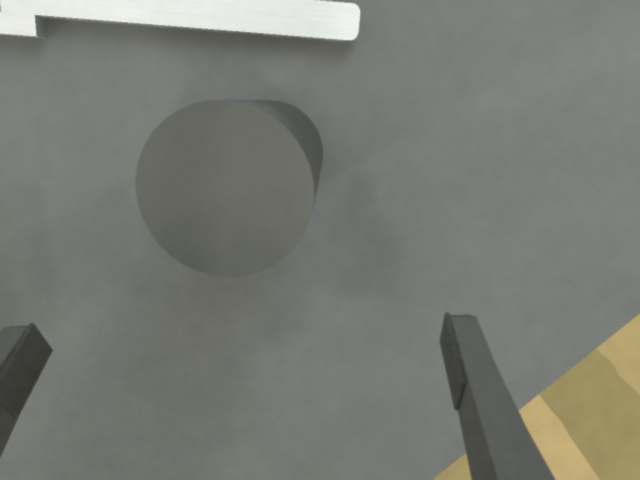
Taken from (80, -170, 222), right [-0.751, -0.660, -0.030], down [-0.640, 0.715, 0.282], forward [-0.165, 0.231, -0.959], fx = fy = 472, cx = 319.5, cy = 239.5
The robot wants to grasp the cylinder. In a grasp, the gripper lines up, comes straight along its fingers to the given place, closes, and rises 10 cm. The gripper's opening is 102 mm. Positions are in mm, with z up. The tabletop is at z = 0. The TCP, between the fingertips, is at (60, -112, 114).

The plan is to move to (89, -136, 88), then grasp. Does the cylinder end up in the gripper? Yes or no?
Yes

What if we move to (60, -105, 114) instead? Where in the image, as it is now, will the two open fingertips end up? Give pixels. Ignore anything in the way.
(30, 354) and (421, 345)

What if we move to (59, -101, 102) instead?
(51, 344) and (406, 336)

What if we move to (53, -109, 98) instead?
(91, 331) and (440, 323)

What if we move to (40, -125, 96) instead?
(159, 320) and (509, 311)

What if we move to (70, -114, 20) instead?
(153, 219) and (382, 211)

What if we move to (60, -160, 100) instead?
(169, 190) and (565, 176)

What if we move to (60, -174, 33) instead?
(248, 132) and (512, 121)

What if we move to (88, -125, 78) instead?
(58, 199) and (382, 188)
